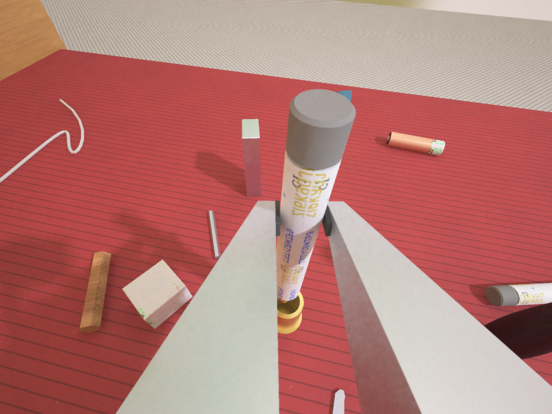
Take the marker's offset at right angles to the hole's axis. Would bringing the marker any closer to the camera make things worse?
Yes

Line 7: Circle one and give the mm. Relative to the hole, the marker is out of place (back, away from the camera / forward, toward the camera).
Forward, toward the camera, 2.5 mm

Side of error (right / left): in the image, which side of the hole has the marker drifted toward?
Left
